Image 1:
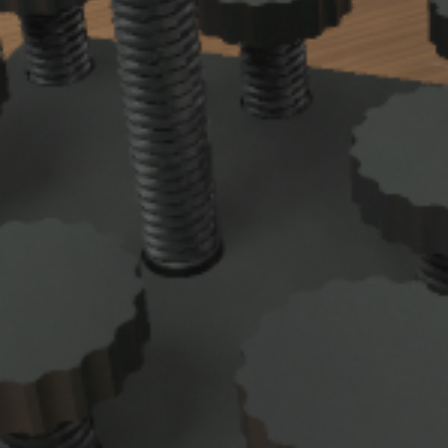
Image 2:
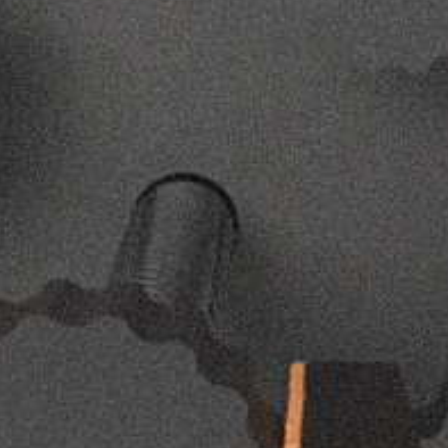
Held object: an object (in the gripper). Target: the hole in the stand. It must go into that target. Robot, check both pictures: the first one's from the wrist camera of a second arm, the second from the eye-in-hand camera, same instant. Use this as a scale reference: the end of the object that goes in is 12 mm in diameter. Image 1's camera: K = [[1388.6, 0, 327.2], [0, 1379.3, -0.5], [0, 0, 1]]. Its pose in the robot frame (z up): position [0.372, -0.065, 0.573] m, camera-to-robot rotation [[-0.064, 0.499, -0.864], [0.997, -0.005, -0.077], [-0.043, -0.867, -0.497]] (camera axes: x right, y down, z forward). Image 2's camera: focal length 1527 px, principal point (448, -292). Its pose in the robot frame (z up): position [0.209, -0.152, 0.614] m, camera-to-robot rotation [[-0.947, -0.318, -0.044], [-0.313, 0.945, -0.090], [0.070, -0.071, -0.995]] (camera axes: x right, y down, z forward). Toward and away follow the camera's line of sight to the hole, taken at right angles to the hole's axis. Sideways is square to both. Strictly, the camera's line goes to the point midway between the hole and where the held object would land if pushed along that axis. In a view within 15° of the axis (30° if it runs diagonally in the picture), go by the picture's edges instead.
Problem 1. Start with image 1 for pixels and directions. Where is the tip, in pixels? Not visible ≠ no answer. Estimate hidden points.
(183, 245)

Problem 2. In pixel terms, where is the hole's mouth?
(183, 250)

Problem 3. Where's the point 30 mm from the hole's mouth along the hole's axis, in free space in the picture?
(162, 85)

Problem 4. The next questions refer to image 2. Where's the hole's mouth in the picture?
(183, 229)

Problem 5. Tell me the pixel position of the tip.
(180, 232)

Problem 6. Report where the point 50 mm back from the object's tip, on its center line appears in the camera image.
(115, 403)

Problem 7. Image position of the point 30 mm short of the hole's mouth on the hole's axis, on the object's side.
(150, 316)

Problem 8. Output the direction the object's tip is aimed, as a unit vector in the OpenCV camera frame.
[-0.07, 0.07, 0.99]

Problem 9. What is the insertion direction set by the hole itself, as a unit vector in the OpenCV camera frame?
[-0.07, 0.07, 0.99]

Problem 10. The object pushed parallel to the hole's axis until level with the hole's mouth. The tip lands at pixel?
(181, 230)

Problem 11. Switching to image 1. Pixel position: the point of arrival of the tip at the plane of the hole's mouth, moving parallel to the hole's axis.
(183, 251)

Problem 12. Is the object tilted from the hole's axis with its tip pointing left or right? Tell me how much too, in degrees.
0 degrees

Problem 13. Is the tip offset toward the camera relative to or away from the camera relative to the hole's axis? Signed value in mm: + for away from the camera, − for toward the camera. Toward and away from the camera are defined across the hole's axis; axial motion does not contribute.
-0.1

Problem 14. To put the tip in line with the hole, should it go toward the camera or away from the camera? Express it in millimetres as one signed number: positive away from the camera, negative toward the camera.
0.1
